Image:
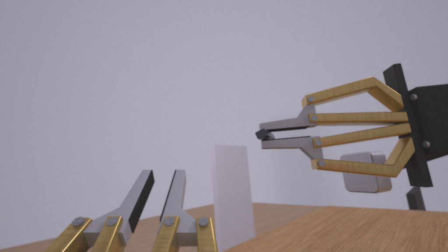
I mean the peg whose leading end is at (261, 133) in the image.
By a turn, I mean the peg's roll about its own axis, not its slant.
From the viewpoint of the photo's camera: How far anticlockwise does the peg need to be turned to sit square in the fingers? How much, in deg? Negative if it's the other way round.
-20
